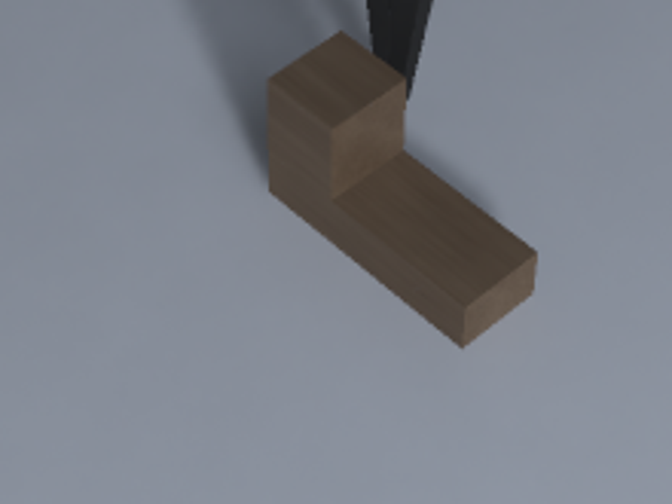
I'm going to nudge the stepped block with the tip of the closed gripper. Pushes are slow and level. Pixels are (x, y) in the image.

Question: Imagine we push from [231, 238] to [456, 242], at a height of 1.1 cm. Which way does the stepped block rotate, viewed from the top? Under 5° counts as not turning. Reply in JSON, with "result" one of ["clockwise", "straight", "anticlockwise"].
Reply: {"result": "anticlockwise"}
